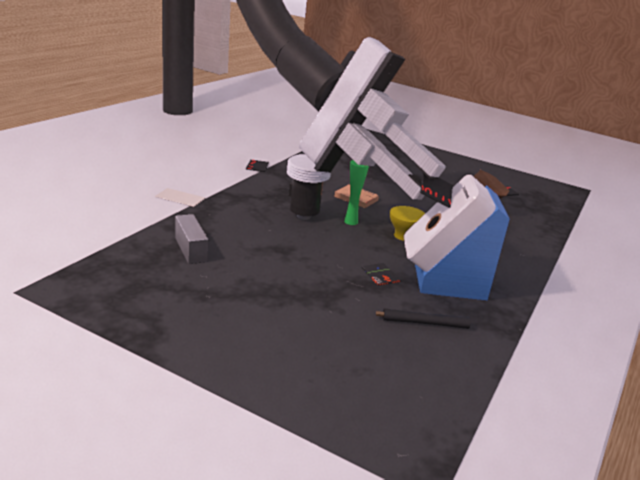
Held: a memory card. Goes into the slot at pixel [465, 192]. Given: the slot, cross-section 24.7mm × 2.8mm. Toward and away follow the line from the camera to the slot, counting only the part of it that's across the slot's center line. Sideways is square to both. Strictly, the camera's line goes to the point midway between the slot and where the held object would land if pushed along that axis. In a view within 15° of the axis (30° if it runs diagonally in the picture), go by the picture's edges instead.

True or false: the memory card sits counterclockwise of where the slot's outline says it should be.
False.

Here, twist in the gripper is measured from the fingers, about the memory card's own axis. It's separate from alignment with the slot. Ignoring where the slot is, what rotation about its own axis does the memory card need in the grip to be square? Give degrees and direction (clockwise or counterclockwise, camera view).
30.7° counterclockwise

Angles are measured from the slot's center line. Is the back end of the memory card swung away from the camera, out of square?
No

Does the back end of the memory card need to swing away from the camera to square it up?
Yes

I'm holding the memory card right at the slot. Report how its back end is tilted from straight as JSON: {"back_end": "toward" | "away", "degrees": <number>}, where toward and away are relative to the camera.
{"back_end": "toward", "degrees": 7.0}

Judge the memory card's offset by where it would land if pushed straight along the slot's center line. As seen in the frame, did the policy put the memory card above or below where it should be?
Below

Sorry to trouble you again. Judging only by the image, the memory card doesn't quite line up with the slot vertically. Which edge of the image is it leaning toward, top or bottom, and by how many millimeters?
Bottom, 10.8 mm

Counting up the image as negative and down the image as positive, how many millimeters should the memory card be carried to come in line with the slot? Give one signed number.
-10.8 mm

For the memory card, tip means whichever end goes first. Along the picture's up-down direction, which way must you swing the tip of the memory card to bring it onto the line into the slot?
Downward

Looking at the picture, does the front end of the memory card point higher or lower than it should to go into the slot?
higher

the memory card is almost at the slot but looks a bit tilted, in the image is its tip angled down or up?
its tip is angled up.

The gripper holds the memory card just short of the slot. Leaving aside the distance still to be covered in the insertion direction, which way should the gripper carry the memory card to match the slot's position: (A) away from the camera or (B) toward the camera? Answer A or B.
B
